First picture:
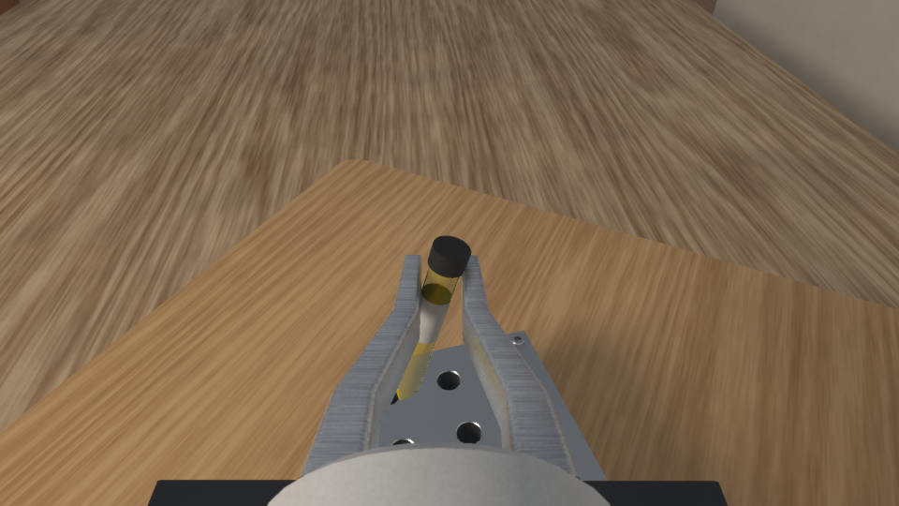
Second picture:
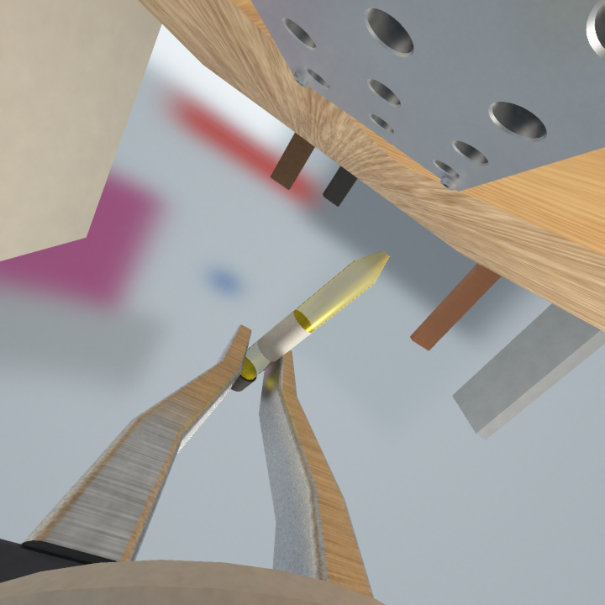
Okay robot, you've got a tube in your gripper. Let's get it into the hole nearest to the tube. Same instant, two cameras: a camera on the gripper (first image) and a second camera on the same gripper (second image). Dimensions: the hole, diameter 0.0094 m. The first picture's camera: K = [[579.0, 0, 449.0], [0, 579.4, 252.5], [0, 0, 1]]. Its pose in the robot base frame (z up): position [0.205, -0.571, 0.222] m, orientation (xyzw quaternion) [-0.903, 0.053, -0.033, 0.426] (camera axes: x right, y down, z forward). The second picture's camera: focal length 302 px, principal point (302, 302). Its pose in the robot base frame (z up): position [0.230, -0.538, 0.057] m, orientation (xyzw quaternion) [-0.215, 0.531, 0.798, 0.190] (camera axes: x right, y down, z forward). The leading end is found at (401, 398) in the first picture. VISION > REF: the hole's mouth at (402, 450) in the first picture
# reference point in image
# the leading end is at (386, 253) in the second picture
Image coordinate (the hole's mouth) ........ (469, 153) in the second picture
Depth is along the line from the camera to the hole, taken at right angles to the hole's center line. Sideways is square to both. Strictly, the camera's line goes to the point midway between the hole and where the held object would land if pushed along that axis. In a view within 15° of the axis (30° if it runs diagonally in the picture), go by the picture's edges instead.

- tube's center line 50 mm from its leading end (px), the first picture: (438, 287)
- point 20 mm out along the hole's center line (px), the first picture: (400, 417)
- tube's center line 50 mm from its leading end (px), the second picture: (262, 354)
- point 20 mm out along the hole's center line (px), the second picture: (414, 224)
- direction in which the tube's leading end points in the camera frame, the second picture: [0.73, -0.61, -0.30]
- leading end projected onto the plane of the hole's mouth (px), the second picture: (466, 151)
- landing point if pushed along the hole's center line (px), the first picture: (404, 449)
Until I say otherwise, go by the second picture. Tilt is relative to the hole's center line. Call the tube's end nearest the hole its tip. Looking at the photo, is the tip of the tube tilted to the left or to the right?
To the right.
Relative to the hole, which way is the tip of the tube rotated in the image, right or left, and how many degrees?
Right, 14 degrees
